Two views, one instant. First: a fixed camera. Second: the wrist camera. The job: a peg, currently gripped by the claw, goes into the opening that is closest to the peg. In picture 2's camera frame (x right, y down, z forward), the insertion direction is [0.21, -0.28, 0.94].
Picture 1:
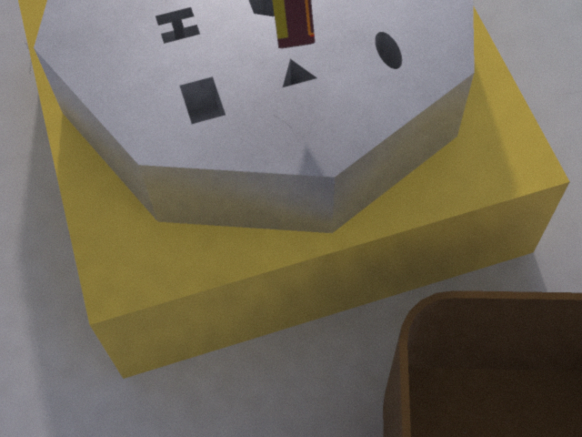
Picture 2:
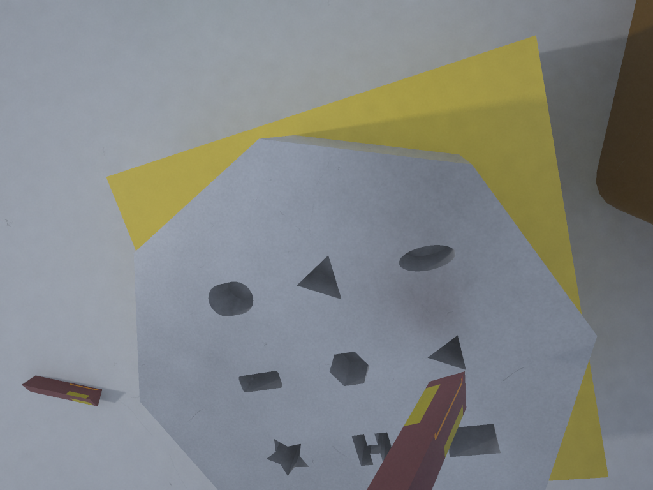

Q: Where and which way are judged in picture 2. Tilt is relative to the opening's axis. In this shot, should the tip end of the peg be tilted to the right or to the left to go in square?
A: It should be tilted to the left.
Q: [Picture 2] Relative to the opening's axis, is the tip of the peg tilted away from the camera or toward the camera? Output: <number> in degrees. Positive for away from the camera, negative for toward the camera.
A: 0
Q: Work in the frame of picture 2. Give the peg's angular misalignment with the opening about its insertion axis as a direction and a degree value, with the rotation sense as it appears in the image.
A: clockwise 10 deg
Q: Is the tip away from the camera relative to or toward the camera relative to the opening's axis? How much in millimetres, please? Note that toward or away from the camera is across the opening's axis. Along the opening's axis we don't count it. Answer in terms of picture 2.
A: 0.0 mm
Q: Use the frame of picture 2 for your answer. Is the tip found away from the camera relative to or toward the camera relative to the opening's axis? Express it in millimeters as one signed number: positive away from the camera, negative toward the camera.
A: 0.0
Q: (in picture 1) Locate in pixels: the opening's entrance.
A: (296, 74)
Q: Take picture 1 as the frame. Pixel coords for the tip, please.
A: (295, 42)
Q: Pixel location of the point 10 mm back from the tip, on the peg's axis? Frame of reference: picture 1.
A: (292, 14)
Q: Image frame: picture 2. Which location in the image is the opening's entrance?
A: (450, 354)
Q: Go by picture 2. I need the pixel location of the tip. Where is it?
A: (454, 385)
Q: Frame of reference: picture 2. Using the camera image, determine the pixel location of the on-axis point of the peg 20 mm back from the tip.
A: (430, 433)
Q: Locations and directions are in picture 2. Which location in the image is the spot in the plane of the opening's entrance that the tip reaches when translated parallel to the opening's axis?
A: (449, 354)
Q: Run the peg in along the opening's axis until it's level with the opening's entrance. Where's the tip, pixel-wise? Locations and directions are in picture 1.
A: (296, 74)
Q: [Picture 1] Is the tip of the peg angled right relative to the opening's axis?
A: Yes
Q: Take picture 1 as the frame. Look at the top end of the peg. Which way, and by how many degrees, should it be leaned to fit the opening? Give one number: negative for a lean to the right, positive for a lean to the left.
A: -4°
